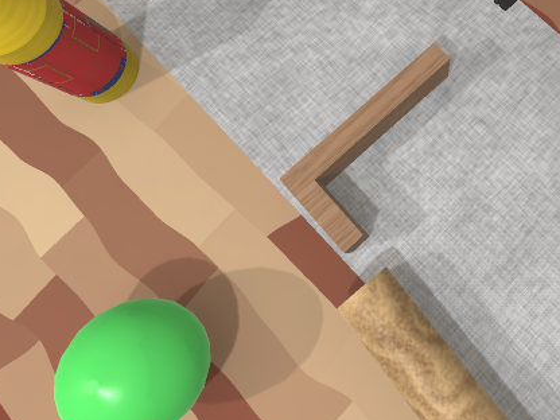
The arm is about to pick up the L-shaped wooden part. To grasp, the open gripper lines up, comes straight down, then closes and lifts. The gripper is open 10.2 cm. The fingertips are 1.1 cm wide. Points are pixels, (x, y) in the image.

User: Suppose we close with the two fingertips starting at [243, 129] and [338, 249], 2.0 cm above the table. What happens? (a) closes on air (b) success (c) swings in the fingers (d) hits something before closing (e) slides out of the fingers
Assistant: d
